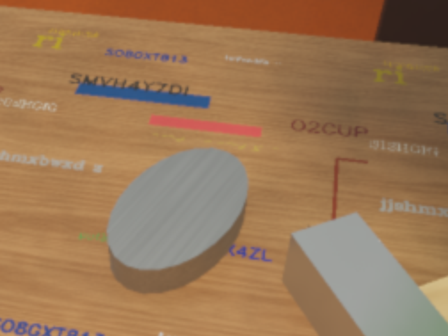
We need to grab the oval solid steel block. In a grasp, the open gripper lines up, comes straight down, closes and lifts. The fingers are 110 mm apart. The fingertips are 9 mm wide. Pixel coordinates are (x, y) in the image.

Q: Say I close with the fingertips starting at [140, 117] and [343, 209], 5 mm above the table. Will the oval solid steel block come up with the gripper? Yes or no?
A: No
